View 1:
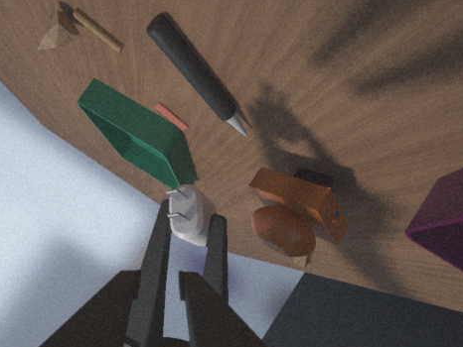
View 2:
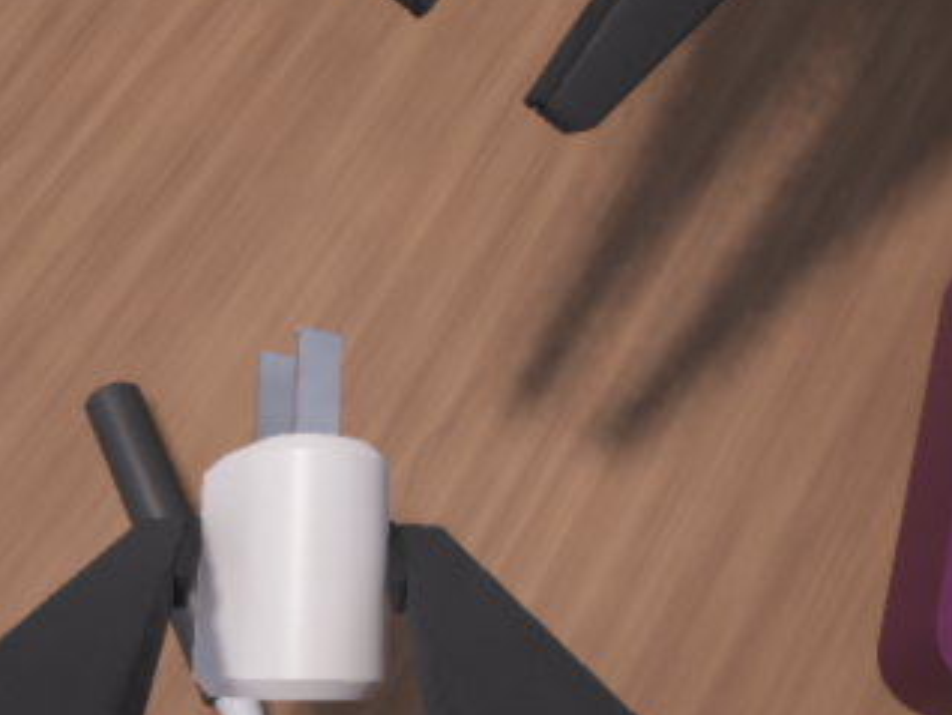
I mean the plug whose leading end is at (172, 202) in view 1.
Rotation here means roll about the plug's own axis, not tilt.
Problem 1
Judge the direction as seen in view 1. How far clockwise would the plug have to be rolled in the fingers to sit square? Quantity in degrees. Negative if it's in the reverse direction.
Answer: 26
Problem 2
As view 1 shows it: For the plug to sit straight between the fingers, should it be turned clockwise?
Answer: Yes
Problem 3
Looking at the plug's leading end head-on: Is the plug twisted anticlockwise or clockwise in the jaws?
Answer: Anticlockwise
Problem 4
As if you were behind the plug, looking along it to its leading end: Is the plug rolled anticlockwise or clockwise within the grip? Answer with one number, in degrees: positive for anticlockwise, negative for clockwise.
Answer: -26
